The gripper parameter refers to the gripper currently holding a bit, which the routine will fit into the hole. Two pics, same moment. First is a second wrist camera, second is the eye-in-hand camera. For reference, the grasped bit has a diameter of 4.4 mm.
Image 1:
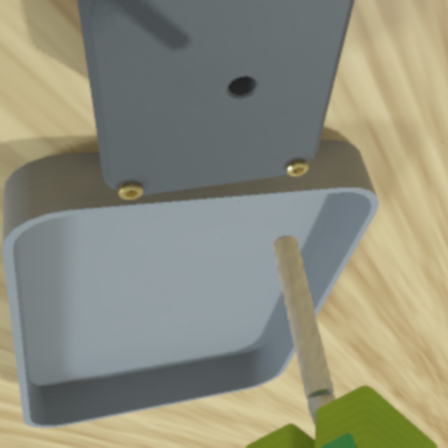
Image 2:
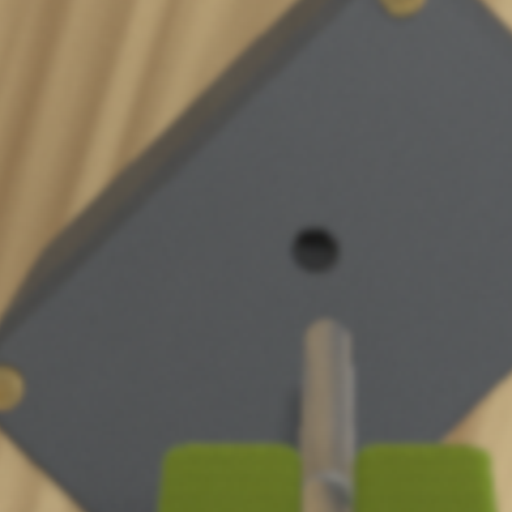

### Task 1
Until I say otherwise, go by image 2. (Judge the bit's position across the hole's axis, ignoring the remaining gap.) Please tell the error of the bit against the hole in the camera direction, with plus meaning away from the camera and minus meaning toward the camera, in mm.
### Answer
-3.1 mm
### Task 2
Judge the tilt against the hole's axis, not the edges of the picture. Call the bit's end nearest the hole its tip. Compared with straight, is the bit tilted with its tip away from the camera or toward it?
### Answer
It's tilted with its tip toward the camera.
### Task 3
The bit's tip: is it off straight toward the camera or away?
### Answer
Toward, by 3°.
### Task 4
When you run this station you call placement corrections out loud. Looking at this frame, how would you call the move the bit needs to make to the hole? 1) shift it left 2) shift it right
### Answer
1
